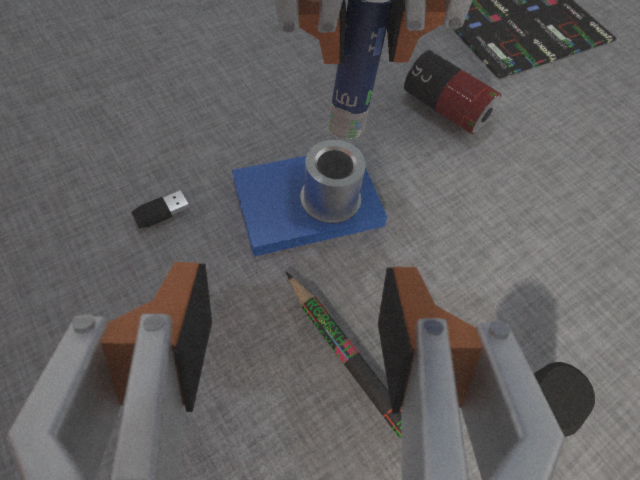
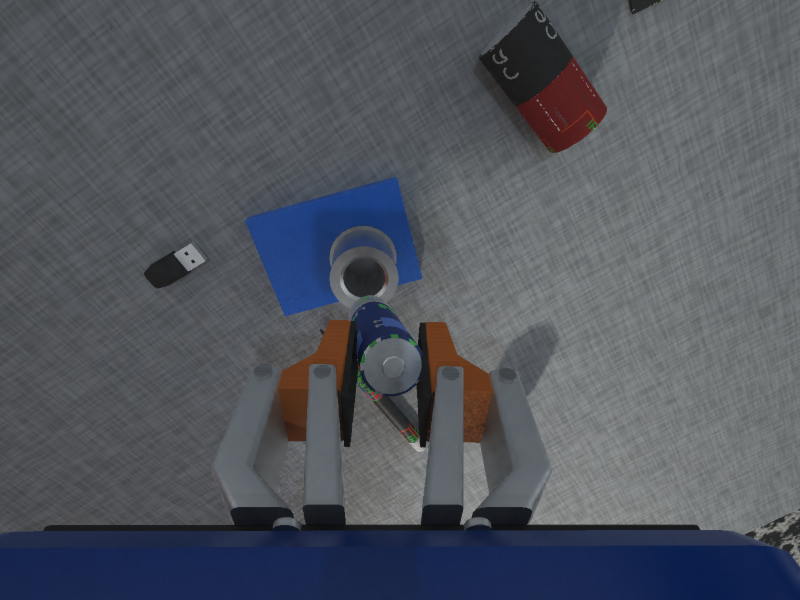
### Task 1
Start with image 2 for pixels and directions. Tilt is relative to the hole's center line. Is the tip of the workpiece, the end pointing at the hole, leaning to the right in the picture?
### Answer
No
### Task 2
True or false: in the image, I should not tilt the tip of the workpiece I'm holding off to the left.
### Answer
True
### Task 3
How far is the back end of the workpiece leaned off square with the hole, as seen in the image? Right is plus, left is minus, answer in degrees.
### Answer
4.6°
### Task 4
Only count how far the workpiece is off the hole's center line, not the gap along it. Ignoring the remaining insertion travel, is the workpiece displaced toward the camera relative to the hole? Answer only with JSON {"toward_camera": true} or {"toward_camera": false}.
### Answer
{"toward_camera": false}
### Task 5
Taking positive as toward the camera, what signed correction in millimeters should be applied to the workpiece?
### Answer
+4.9 mm
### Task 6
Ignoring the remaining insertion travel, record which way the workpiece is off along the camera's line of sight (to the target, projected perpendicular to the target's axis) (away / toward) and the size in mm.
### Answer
Away, 4.9 mm
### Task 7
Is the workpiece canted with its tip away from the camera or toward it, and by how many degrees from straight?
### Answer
Tip away from the camera, 12.8°
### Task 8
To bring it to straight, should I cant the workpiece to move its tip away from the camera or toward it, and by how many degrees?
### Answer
Tip toward the camera, 12.8°
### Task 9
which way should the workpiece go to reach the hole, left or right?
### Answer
left
